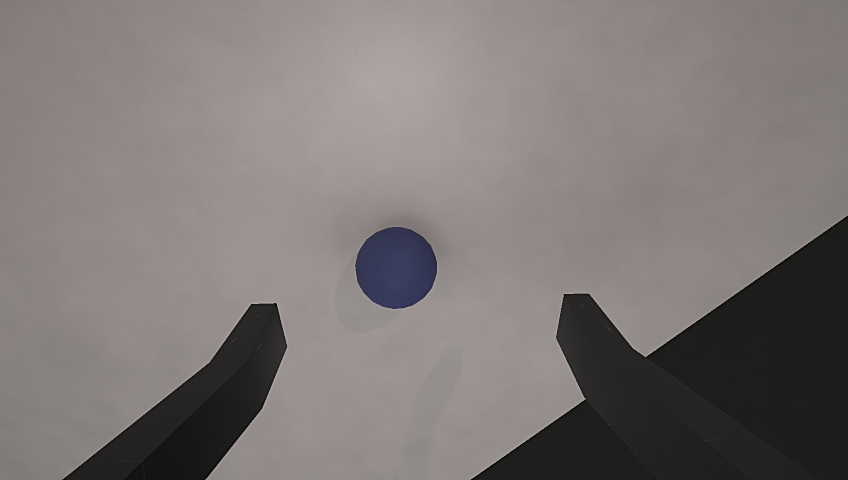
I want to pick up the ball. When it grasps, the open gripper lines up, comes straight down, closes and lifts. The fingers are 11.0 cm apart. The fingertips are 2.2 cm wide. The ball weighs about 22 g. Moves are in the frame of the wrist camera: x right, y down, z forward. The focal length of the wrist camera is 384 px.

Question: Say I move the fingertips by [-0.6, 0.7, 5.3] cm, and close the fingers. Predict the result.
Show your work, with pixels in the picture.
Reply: Open fingertips: [307, 317] and [513, 310]
Their height above the table: 2.5 cm
Way in: clear.
The fingers overlap it by 0.9 cm from their tips.
They only catch its edge, so the first finger pushes it aside.
Answer: A finger catches its edge, and pushes it aside.

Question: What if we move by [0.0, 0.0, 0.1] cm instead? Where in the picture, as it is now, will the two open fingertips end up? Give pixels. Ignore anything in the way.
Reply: [284, 325] and [560, 316]

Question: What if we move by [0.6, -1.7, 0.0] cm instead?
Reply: [297, 283] and [574, 275]

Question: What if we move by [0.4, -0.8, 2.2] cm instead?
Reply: [308, 296] and [551, 289]

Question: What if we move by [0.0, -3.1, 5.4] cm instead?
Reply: [319, 244] and [524, 238]
